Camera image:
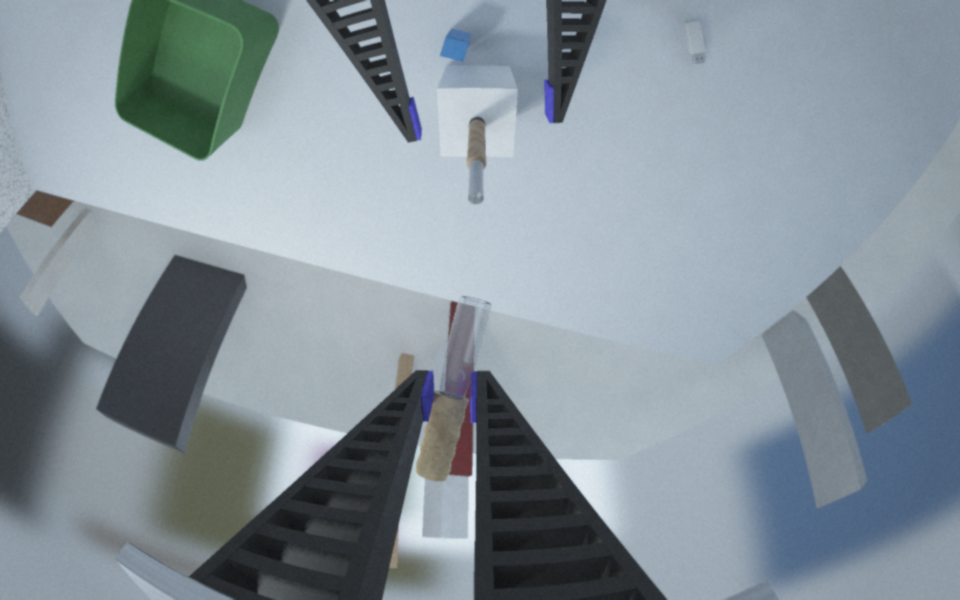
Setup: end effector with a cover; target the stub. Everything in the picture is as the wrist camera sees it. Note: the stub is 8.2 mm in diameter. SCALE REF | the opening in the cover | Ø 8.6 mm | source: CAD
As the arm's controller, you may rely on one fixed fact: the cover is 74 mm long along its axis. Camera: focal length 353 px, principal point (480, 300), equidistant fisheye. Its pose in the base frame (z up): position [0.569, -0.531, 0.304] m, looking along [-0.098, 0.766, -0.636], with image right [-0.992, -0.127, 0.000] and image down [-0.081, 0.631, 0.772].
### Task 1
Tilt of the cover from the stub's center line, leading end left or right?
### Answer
right

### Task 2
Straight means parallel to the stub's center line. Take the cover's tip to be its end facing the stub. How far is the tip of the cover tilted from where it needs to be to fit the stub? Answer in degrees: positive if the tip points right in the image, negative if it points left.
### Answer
+14°

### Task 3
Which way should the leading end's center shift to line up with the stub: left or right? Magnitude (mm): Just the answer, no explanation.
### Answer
left, 0.7 mm

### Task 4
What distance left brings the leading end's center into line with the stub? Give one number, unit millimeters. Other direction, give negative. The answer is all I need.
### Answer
0.7

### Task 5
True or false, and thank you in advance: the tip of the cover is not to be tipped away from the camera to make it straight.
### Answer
False

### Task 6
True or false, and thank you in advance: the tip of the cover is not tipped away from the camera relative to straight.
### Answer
True

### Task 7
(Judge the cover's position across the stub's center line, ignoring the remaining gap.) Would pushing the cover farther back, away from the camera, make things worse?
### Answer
Yes

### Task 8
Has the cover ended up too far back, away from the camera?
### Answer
Yes

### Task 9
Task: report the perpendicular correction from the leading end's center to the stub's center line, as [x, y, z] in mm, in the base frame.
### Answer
[1.5, -6.7, 0.0]

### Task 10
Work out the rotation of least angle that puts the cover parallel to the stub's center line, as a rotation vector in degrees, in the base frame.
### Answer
[33, -11, 0]

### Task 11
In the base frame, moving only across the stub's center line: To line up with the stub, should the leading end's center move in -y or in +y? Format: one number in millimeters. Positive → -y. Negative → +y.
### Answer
6.7
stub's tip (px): (475, 200)
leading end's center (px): (476, 300)
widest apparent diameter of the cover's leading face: 33 px
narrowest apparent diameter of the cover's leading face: 4 px
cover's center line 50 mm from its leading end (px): (444, 421)
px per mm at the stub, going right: 2.0
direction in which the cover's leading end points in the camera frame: [0.25, -0.96, 0.12]
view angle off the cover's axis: 83 degrees
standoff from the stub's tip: 59.3 mm
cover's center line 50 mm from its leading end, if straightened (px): (475, 420)
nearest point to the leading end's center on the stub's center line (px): (474, 288)
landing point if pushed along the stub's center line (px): (477, 211)
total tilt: 35 degrees
